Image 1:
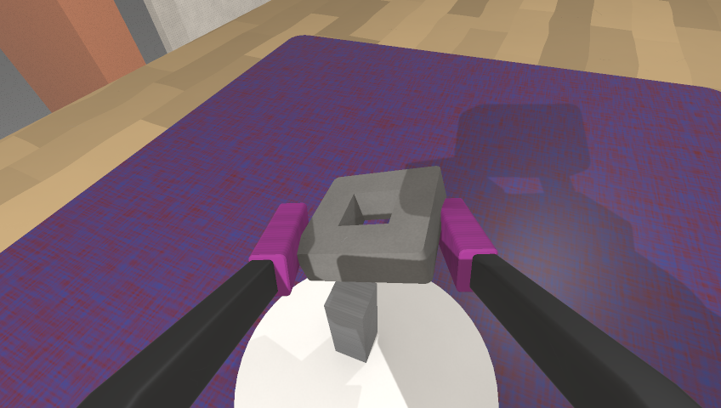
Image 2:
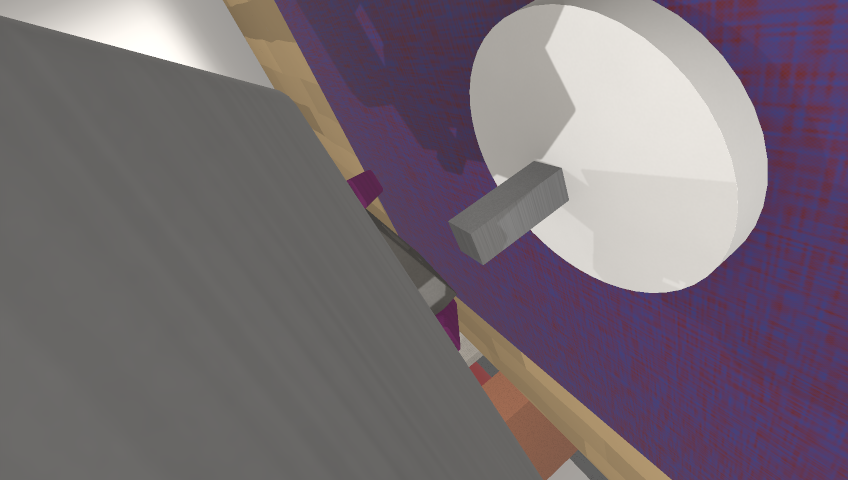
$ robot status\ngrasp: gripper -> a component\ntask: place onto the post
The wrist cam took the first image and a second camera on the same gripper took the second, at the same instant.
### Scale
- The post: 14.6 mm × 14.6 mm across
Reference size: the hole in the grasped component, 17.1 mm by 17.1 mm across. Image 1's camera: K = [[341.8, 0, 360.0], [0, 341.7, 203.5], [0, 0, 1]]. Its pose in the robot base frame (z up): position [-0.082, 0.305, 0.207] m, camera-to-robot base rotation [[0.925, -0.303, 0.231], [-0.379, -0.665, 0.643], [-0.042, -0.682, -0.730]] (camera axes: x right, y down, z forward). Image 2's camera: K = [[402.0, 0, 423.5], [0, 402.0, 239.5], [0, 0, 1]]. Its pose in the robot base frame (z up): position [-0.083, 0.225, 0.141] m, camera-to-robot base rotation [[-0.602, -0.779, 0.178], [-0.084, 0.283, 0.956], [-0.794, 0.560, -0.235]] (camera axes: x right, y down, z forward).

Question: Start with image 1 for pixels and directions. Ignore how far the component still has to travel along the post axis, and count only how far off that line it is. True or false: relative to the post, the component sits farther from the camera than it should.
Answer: True
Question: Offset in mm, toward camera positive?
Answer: -12 mm
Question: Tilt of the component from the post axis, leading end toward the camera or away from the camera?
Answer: toward
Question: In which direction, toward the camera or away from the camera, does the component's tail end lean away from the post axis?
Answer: away
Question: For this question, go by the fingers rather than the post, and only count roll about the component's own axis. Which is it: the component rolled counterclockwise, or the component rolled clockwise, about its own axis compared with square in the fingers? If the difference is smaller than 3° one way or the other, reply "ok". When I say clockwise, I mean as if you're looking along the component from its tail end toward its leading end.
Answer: clockwise
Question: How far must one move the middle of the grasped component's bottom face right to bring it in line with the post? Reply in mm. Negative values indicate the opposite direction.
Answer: -12
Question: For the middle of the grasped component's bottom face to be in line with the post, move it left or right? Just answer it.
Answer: left
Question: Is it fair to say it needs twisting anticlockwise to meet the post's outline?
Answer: No
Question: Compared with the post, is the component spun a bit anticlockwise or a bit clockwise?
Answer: anticlockwise
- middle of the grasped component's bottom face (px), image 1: [380, 235]
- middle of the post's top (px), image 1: [350, 294]
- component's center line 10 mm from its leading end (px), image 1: [372, 213]
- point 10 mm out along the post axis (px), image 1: [349, 279]
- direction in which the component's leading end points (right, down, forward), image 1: [0.31, 0.78, 0.55]
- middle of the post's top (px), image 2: [465, 243]
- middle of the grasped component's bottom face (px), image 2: [401, 242]
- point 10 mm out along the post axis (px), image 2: [443, 258]
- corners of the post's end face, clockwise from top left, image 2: [447, 221], [470, 234], [483, 265], [460, 250]
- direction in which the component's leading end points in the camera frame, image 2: [0.67, -0.75, -0.02]
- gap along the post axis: 17 mm
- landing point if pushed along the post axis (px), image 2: [437, 218]
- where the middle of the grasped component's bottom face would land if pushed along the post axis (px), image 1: [380, 262]
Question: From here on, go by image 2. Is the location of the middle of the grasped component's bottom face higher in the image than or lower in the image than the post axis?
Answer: higher
